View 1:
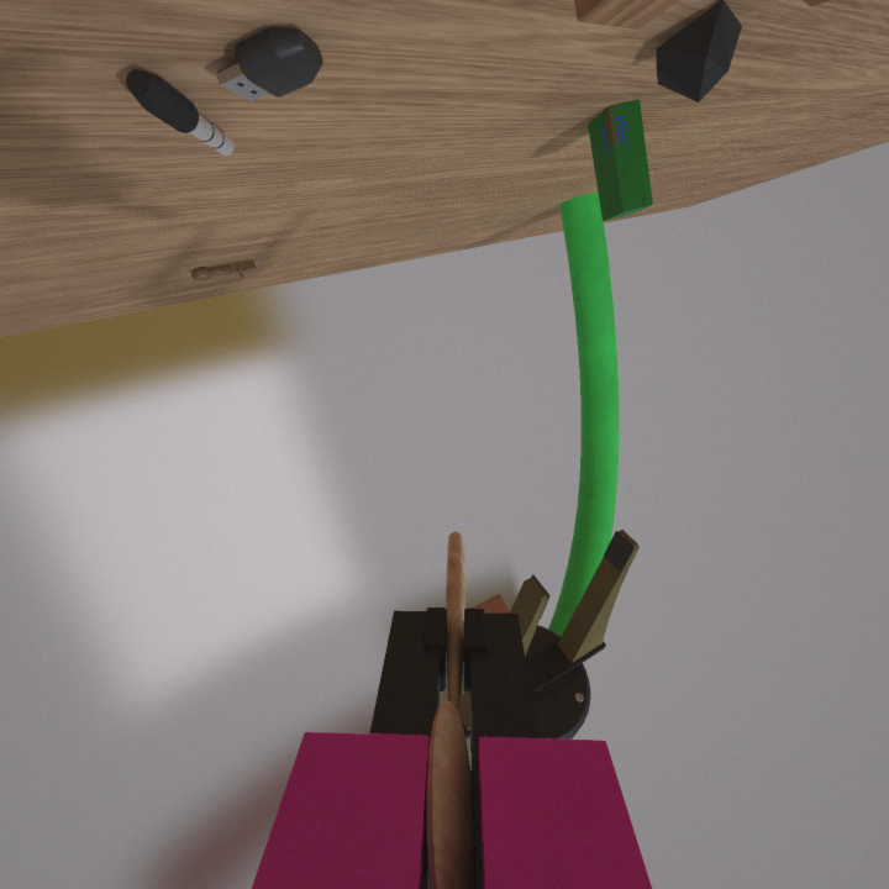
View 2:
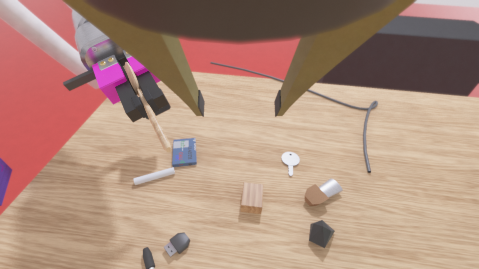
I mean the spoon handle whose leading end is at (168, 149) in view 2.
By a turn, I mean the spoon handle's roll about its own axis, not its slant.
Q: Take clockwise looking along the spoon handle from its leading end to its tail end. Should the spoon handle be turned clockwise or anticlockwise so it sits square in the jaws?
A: Anticlockwise
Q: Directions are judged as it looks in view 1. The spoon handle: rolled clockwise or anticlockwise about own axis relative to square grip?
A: Anticlockwise
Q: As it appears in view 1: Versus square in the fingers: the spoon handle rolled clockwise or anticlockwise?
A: Anticlockwise
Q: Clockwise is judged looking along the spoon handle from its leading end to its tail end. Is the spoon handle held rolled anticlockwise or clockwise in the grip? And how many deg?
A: 15 degrees clockwise
